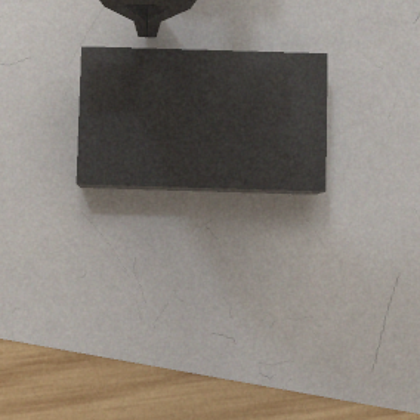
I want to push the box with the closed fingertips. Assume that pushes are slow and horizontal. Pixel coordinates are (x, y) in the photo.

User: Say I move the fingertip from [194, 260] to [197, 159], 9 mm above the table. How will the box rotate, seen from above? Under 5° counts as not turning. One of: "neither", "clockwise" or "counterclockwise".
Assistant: neither
